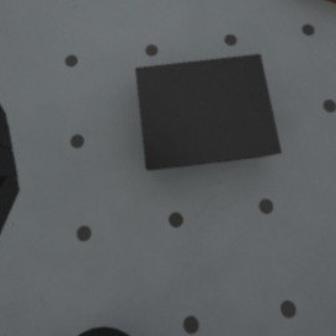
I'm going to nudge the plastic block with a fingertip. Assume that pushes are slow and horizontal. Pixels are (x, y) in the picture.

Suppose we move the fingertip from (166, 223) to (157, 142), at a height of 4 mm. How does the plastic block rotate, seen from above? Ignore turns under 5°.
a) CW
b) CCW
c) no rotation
a

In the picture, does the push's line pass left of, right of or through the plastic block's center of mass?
Left of it

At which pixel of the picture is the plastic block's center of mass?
(202, 114)

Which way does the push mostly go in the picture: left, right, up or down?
up
